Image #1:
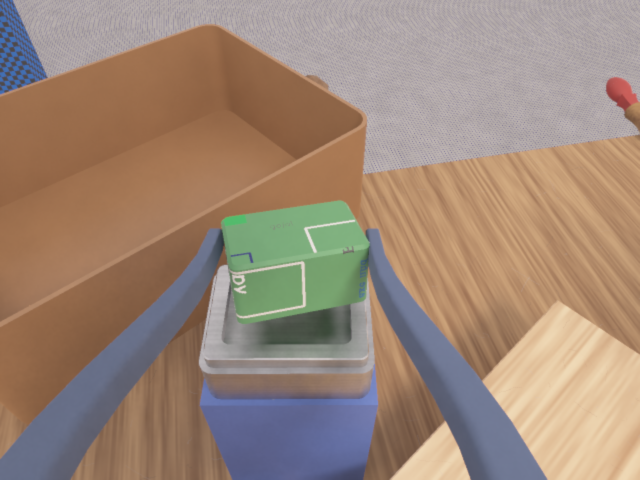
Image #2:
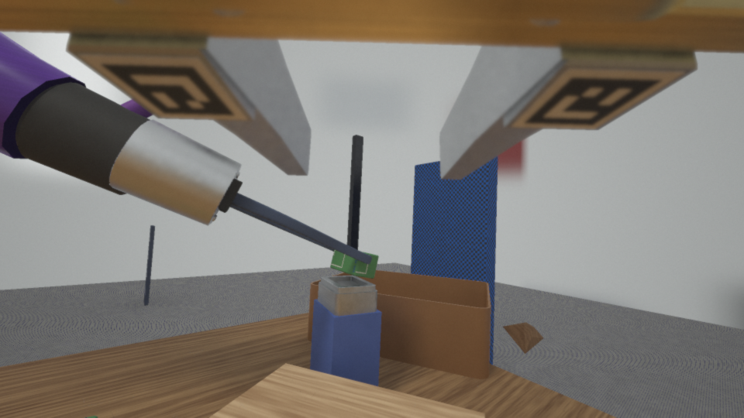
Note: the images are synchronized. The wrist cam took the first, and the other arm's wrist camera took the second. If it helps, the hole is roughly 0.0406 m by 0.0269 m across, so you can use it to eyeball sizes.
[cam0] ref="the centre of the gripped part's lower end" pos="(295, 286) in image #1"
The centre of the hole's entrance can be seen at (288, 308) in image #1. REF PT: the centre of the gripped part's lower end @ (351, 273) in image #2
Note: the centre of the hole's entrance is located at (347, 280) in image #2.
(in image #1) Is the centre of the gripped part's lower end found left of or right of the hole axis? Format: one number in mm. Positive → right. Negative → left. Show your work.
Lower end at (295, 286), hole at (288, 308)
Gap along the axis ≈ 7.6 mm
Pushed straight in, it lands at (296, 300)
Its miss has a component of 9.0 px right
Scale that way ≈ 3.06 px/mm
Offset = 9.0 / 3.06 = 2.9 mm
So: +2.9
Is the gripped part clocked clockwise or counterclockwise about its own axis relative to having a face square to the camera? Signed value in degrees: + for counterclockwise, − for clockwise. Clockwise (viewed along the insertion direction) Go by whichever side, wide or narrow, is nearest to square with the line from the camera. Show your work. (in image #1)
Across its lower end, its midline runs from (236, 297) to (352, 276)
Square to the camera, that would run from (235, 290) to (354, 283)
So it's rolled about 11° counterclockwise
So: +11
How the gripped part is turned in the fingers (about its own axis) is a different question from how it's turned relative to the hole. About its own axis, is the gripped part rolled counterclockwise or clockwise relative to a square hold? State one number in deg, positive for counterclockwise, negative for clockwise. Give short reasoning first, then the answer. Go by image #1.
Across its lower end, its midline runs from (236, 297) to (352, 276)
Square in the fingers, that would run from (236, 287) to (355, 286)
So it's rolled about 15° counterclockwise
So: +15
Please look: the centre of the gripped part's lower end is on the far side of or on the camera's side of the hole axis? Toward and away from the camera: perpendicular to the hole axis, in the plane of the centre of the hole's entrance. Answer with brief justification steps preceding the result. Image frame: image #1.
Image #1: lower end at (295, 286), hole at (288, 308)
Image #2: lower end at (351, 273), hole at (347, 280)
Let g be the gap along the axis, d the offset away from image #1's camera, and s the offset to the right in image #1
s ≈ 2.9 mm
In image #1 it looks 6.4 mm out along the axis: 0.56 g + 0.83 d - 0.01 s = 6.4
In image #2 it looks 7.2 mm out along the axis: 0.98 g + 0.09 d - 0.17 s = 7.2
Solving: g = 7.6 mm, d = 2.6 mm
So: far side
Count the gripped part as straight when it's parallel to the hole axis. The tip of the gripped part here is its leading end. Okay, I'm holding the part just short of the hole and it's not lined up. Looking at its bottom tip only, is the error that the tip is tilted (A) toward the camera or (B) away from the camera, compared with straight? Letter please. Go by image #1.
A
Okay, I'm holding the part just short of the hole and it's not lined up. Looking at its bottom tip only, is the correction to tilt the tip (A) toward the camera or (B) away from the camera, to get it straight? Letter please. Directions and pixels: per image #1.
B
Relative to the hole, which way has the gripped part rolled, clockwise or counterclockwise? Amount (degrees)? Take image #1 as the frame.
counterclockwise, 15°
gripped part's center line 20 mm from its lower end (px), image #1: (293, 235)
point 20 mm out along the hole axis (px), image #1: (284, 269)
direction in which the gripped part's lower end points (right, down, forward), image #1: [0.01, 0.81, 0.59]
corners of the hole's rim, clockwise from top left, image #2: (326, 277), (351, 276), (369, 284), (341, 286)
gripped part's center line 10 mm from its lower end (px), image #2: (353, 262)
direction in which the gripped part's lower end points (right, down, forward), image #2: [-0.22, 0.96, -0.15]
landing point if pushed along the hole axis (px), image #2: (351, 281)
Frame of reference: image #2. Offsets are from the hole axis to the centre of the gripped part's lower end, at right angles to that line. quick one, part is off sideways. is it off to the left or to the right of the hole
to the right
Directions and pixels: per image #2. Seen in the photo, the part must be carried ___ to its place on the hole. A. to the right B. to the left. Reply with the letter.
B
